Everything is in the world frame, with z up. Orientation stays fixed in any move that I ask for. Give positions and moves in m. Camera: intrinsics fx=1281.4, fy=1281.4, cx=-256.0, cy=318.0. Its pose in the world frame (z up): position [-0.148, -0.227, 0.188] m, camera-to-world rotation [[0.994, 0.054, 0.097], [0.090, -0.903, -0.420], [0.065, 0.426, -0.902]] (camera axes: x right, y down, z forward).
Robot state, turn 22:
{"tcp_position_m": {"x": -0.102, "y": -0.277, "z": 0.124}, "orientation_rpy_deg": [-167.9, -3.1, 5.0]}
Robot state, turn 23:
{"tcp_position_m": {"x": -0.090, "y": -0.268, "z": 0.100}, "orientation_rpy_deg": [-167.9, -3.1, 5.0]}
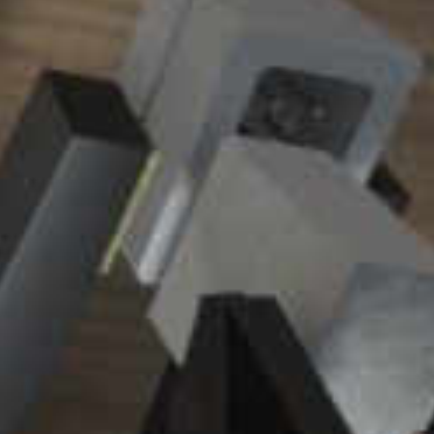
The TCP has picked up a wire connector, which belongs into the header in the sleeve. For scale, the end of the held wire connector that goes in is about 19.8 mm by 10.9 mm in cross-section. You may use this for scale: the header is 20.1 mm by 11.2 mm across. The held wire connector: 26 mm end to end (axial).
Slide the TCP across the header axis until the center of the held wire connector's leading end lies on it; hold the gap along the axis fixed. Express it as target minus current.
{"x": 0.003, "y": 0.006, "z": 0.001}
